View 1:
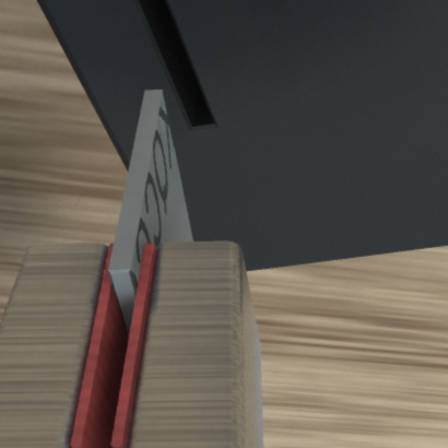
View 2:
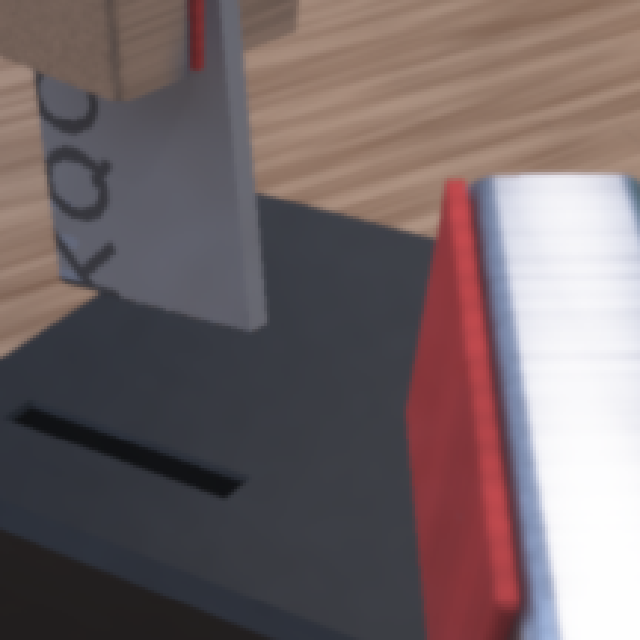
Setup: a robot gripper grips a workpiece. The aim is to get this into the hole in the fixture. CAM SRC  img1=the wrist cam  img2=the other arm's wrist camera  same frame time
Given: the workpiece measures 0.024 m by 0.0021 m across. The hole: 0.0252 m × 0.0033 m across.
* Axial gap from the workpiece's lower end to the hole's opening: 16.9 mm
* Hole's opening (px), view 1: (173, 56)
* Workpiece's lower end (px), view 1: (171, 172)
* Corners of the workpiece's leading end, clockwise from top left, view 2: (61, 283), (77, 276), (267, 325), (250, 333)
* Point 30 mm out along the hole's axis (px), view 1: (146, 220)
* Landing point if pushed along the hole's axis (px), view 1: (184, 86)

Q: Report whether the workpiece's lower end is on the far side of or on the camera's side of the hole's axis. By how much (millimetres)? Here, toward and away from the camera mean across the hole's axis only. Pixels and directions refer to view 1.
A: 4.7 mm to the far side

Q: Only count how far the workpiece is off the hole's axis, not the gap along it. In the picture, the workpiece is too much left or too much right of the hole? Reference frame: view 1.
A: Too much right

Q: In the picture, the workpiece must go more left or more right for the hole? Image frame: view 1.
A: More left

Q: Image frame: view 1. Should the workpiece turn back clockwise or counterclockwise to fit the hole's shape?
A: counterclockwise
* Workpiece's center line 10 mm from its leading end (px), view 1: (164, 221)
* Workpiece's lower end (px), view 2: (159, 303)
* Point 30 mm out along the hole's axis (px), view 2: (108, 154)
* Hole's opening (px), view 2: (123, 446)
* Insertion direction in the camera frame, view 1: [-0.03, -0.81, 0.59]

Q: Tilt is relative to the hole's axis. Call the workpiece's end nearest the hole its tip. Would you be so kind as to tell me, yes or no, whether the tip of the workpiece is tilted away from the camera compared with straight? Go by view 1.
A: Yes
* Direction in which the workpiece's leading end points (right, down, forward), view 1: [-0.07, -0.72, 0.69]
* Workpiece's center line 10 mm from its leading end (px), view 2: (147, 196)
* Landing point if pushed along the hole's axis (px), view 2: (165, 464)
